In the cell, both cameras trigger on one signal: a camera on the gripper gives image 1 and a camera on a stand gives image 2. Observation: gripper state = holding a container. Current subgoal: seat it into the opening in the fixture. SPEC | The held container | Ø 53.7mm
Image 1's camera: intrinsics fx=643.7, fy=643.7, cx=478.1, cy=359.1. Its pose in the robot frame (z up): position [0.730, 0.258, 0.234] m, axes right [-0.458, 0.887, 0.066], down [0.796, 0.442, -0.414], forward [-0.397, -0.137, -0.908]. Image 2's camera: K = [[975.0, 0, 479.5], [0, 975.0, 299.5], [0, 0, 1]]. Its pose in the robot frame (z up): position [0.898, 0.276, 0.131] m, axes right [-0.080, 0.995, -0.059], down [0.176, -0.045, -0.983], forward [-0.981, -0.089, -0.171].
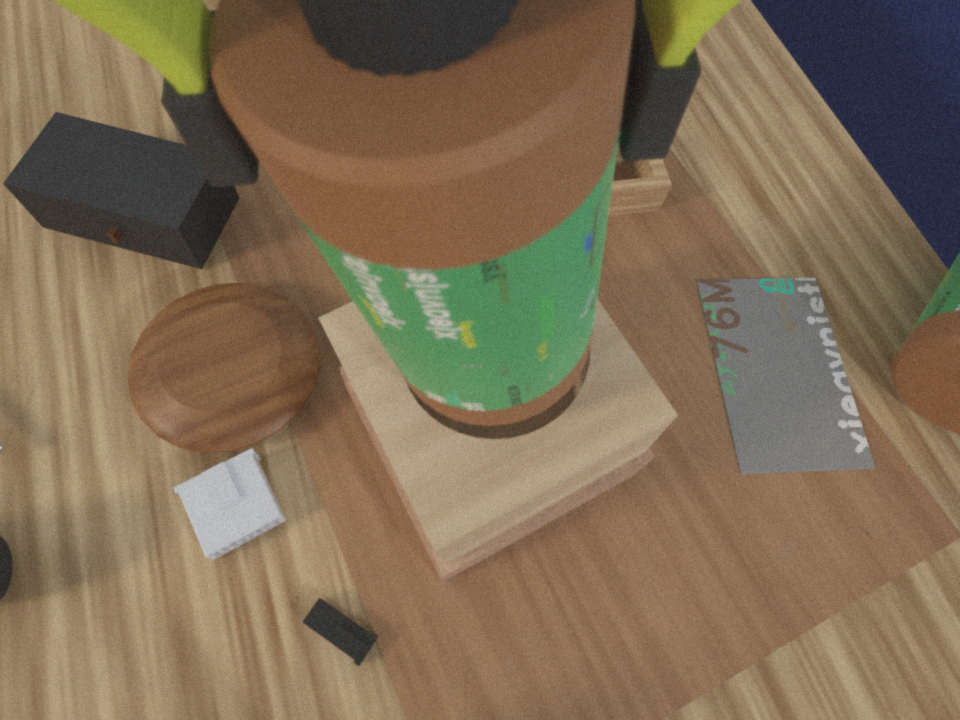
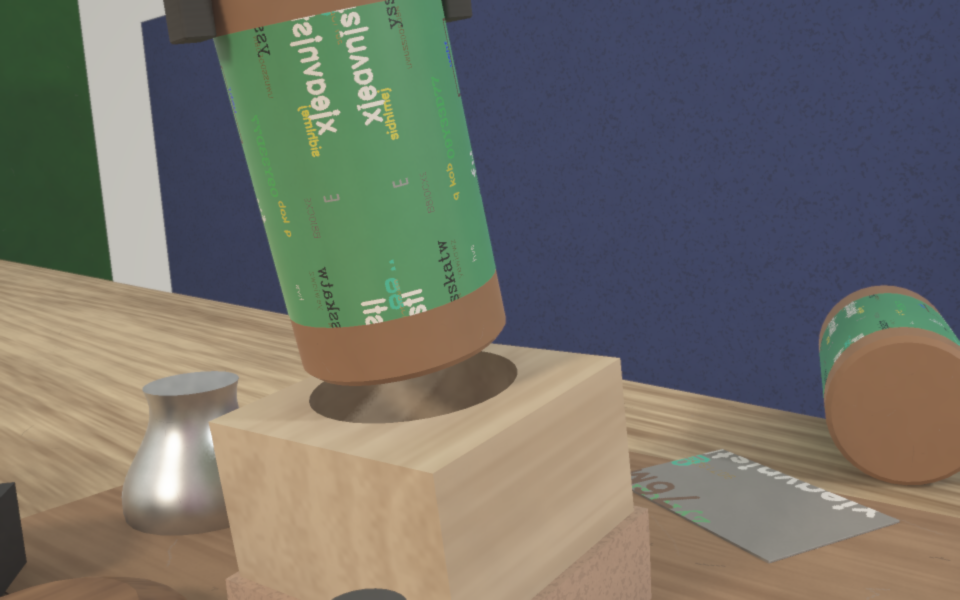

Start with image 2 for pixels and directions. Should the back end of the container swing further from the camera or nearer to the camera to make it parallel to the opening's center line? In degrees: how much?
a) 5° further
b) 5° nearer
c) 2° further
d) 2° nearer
c

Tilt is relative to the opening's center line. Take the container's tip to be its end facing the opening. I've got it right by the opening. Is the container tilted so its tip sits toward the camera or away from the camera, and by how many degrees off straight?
Tip away from the camera, 2°

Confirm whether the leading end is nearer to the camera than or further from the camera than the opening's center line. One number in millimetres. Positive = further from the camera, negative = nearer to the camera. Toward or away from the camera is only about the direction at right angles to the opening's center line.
-0.5

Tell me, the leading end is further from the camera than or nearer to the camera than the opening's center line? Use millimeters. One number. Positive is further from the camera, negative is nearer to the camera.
-0.5

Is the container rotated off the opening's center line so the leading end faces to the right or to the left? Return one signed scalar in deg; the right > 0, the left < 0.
+5

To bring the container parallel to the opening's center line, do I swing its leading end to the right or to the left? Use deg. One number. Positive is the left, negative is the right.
+5
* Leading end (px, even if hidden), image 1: (492, 332)
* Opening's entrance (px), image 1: (494, 346)
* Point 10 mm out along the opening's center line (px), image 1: (494, 332)
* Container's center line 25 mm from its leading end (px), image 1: (482, 291)
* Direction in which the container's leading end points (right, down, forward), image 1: [0.11, 0.36, 0.93]
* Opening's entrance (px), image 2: (413, 382)
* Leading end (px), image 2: (406, 345)
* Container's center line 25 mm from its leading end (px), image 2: (384, 254)
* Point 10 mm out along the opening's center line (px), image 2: (408, 346)
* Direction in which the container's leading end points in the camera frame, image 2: [0.20, 0.94, 0.29]
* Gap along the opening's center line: 10.6 mm
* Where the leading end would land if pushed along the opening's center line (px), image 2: (411, 383)
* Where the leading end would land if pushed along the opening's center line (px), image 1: (492, 347)

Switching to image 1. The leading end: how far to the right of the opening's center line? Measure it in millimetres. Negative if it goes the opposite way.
-0.7

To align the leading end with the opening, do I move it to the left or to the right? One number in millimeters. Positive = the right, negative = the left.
+0.7

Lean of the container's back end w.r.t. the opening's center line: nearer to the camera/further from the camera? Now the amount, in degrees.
Nearer, 1°
